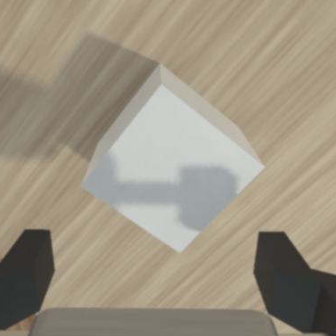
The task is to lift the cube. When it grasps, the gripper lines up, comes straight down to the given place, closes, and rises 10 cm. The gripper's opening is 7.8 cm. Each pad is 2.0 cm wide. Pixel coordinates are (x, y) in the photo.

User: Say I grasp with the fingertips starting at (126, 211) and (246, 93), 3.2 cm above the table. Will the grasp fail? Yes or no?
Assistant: No
